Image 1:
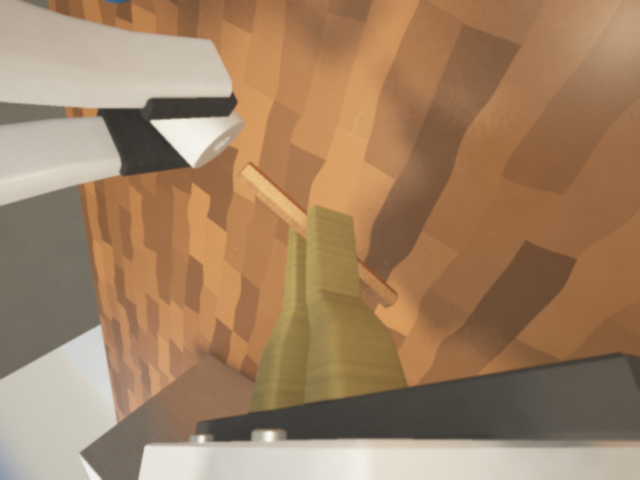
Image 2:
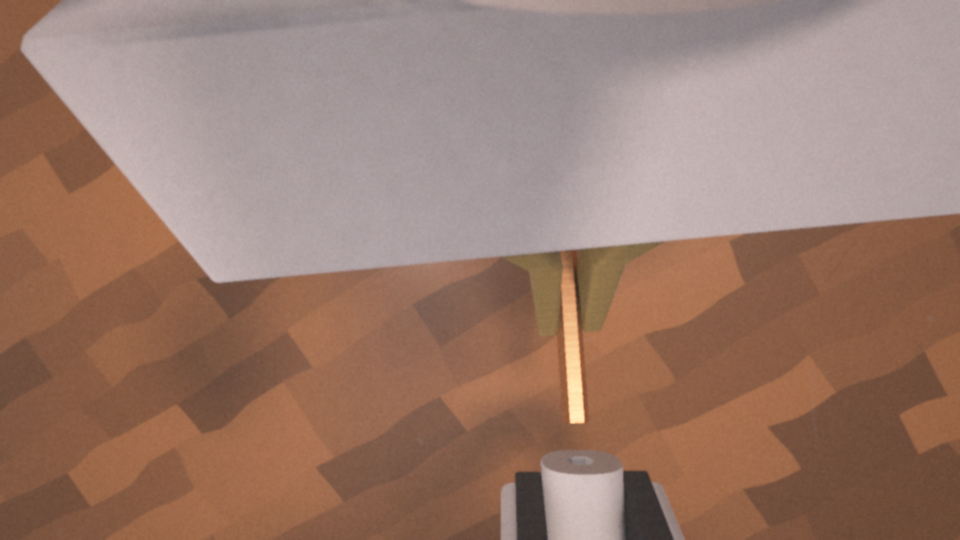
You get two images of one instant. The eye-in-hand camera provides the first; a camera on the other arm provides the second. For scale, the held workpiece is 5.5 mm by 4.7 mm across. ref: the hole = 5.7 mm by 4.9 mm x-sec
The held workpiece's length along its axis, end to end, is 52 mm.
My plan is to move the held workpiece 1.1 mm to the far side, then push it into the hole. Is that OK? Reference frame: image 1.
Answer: Not yet. Tilt the held workpiece's rear end 6 degrees left and 4 degrees to the near side, pivoting on its tip. Then make that move, and slide it straight in.

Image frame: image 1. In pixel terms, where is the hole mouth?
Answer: [220, 144]

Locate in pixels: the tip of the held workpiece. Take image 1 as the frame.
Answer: [242, 169]

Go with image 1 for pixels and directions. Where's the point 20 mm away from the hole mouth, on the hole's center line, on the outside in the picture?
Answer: [277, 206]

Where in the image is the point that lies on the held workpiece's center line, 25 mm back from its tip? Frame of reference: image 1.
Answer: [319, 236]

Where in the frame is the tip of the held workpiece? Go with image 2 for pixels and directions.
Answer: [575, 422]

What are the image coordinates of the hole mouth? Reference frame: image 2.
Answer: [580, 460]

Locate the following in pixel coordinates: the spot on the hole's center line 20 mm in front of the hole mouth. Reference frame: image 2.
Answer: [577, 362]

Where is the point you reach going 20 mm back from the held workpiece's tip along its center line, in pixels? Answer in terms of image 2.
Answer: [569, 324]

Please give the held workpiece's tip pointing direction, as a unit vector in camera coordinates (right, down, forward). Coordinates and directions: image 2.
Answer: [0.04, 0.98, -0.20]

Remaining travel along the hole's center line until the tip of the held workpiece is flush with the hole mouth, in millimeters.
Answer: 7.8 mm

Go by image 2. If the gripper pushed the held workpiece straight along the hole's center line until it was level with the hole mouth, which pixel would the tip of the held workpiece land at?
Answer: [577, 461]

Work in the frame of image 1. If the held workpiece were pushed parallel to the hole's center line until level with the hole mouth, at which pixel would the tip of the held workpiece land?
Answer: [220, 144]

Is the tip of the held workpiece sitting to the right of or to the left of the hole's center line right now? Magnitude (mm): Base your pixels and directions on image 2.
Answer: 0.7 mm left

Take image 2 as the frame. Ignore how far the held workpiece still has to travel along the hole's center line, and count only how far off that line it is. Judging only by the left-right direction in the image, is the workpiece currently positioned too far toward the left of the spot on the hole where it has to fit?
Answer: Yes
